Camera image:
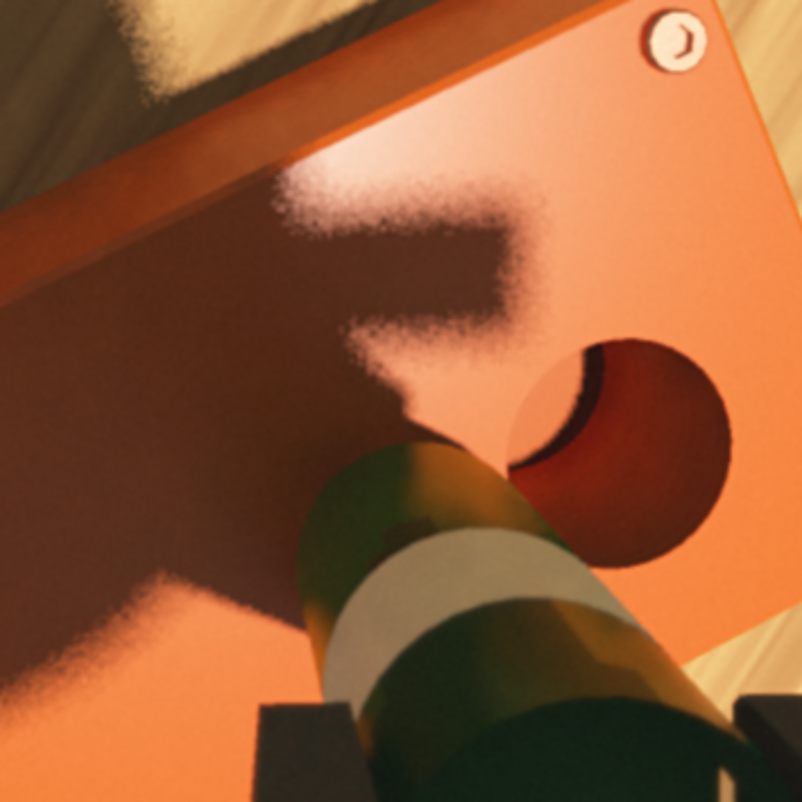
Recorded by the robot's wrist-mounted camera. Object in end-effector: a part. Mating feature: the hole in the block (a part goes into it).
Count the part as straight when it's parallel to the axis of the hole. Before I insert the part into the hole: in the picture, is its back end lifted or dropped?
Lifted
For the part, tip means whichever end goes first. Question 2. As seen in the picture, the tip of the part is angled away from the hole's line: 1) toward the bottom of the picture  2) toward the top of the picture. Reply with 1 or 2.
1
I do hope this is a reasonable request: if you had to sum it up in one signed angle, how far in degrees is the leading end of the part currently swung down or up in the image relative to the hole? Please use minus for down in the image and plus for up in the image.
-6.6°
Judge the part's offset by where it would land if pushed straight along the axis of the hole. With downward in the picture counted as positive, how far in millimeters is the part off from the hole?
+6.9 mm
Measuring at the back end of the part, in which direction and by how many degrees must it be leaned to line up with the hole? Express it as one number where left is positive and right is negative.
-8.8°
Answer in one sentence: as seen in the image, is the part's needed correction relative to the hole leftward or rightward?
Its needed correction is rightward.
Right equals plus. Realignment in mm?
19.8 mm
